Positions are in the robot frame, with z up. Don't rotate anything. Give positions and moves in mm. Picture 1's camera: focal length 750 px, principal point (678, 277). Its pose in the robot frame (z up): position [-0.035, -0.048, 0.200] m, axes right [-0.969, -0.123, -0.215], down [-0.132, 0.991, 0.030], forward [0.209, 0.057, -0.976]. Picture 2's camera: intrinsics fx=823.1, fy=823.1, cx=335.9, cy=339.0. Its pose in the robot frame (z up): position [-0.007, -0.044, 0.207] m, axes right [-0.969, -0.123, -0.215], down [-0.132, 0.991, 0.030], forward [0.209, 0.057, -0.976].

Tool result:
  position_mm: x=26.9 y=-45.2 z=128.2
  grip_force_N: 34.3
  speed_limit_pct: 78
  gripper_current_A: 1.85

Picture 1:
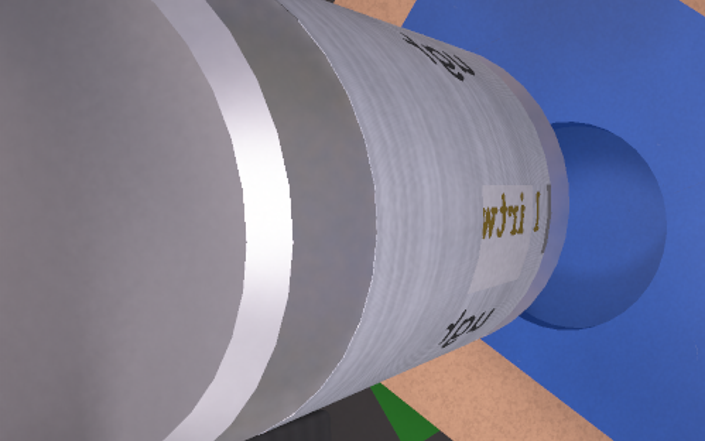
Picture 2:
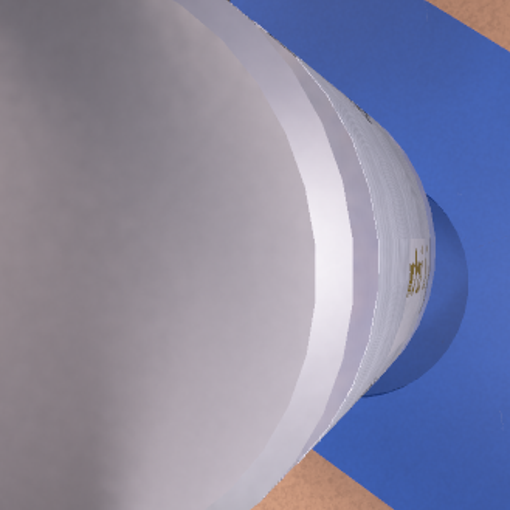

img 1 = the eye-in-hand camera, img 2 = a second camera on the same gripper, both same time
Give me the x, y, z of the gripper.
x=26.9 y=-45.2 z=128.2
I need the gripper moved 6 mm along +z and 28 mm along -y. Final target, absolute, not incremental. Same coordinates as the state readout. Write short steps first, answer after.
Now at x=26.9 y=-45.2 z=128.2
Move by x=0.0 y=-28.0 z=6.0
x: 26.9 + 0.0 = 26.9
y: -45.2 - 28.0 = -73.2
z: 128.2 + 6.0 = 134.2
Answer: x=26.9 y=-73.2 z=134.2
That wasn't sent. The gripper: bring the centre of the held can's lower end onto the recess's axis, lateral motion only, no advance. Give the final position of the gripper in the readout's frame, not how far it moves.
x=26.5 y=-42.8 z=128.2
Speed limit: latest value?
78%
